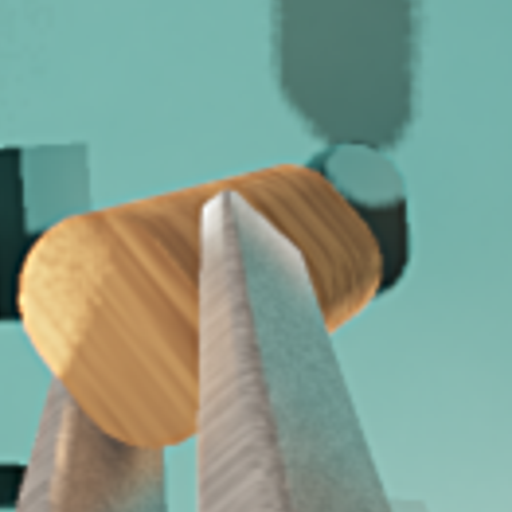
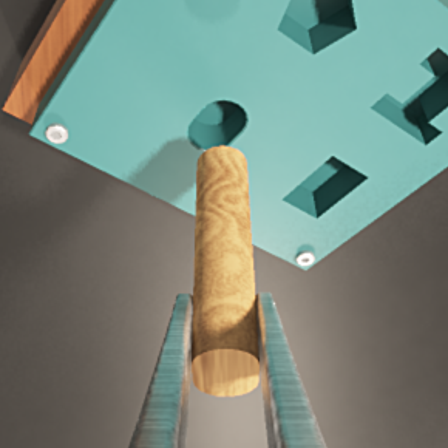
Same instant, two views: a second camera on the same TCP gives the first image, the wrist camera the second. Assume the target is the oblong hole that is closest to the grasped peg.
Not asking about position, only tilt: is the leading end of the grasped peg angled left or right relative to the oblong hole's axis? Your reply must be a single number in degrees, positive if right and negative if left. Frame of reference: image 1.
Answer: 0
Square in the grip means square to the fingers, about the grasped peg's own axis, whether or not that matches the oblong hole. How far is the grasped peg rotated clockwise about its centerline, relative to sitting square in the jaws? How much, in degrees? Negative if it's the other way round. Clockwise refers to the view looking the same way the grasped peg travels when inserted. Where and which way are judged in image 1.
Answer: 0
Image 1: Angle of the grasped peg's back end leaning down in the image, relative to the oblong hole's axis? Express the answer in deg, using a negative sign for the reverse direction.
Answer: 0
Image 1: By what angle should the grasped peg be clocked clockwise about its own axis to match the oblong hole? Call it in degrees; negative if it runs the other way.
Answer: +37
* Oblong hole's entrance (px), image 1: [351, 221]
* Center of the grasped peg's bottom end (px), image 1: [305, 243]
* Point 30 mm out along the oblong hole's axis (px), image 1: [280, 255]
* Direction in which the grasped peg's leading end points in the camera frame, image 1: [0.35, 0.03, 0.94]
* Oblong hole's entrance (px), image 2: [217, 127]
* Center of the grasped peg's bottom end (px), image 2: [222, 173]
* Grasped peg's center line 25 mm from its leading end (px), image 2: [223, 257]
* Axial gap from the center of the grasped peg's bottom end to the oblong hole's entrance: 17 mm
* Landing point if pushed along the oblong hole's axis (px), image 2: [221, 128]
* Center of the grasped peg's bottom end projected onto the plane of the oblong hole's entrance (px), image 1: [342, 225]
